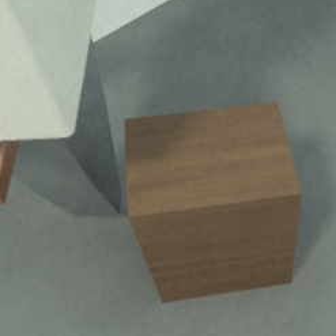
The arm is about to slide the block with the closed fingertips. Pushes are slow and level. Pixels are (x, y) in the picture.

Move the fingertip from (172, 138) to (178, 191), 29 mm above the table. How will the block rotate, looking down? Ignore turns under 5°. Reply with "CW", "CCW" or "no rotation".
CCW
